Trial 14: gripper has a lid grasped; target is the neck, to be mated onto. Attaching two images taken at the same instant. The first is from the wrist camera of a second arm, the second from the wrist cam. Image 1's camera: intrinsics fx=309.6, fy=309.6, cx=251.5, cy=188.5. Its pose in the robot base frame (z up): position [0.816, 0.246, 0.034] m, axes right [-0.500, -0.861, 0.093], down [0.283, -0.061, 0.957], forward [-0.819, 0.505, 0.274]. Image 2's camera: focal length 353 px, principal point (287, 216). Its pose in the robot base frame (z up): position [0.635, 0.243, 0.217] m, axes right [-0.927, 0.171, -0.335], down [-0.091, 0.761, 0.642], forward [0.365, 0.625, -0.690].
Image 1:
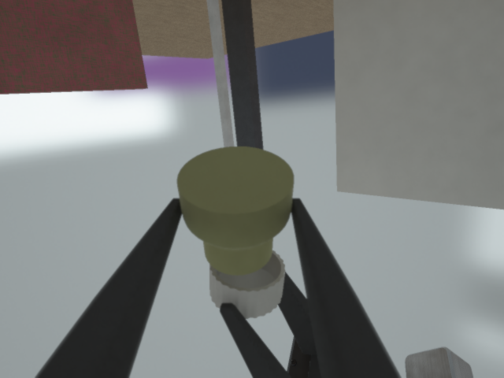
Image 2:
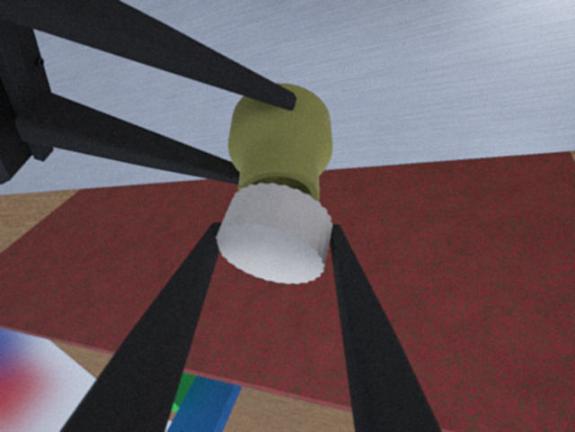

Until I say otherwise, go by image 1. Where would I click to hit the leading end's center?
(247, 264)
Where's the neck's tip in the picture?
(238, 248)
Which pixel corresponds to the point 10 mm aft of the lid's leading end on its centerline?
(246, 278)
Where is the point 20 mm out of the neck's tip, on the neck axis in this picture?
(239, 272)
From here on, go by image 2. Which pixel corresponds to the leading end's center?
(281, 218)
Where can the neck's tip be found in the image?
(278, 198)
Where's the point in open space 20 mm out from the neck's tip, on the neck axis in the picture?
(277, 237)
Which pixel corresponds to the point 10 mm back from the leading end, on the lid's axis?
(274, 238)
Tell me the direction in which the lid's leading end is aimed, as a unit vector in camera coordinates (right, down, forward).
[0.24, -0.79, 0.56]
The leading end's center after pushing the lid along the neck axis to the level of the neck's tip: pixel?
(281, 192)
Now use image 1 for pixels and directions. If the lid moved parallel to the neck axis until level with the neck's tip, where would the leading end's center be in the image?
(247, 247)
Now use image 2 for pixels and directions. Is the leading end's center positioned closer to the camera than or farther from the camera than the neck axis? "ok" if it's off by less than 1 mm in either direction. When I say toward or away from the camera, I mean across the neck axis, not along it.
closer
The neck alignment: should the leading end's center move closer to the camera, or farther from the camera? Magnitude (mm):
4.4 mm farther
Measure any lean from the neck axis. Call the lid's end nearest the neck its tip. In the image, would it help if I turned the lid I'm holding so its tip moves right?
No
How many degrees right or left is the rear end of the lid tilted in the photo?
12.7° left.
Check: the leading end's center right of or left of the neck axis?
right
